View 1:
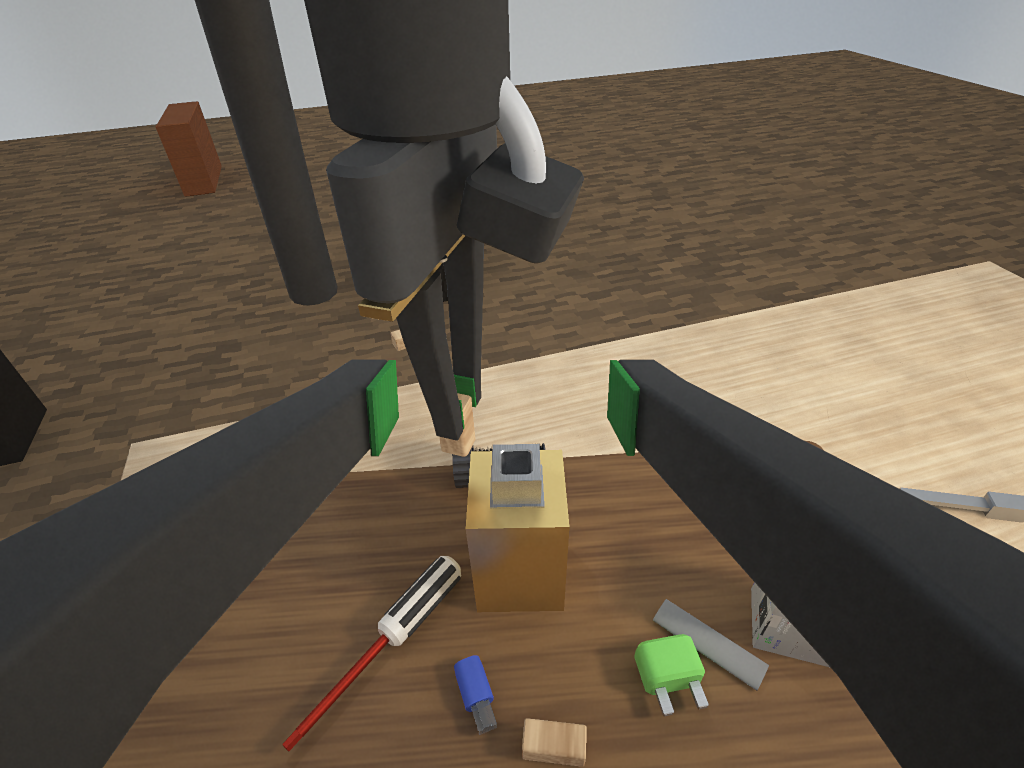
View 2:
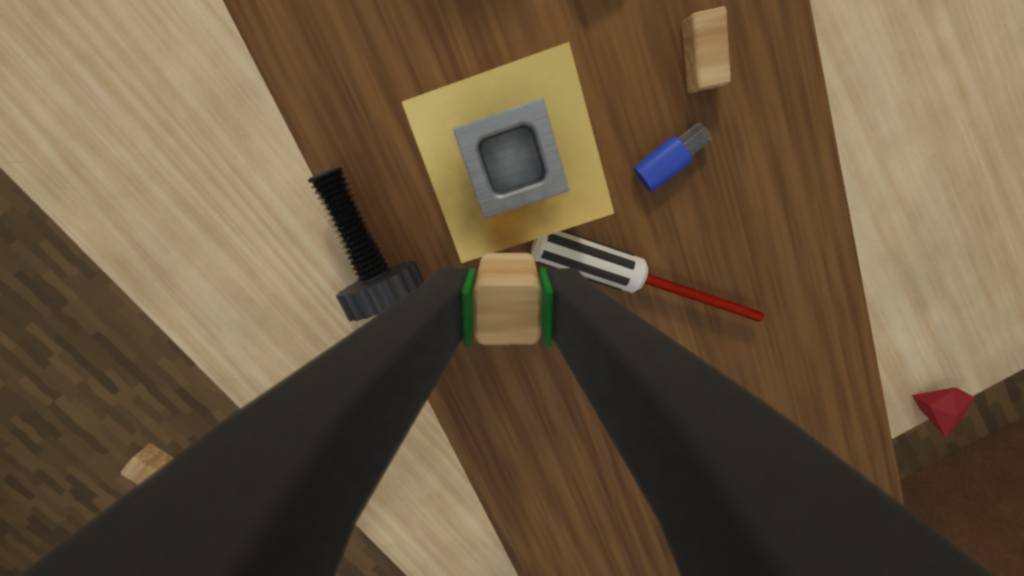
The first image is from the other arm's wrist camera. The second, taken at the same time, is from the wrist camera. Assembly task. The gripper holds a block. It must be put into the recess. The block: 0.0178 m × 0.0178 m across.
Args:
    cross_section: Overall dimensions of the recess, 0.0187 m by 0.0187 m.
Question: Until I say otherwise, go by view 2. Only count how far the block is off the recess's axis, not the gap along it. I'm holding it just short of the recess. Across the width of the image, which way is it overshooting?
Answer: To the left.
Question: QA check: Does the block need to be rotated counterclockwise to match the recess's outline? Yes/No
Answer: Yes
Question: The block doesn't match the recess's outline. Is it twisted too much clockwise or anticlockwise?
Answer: clockwise
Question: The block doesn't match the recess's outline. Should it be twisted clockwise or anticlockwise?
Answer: anticlockwise
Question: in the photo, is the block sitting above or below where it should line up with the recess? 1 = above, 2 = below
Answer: 2
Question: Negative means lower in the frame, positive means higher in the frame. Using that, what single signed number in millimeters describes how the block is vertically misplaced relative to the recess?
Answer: -38.5 mm
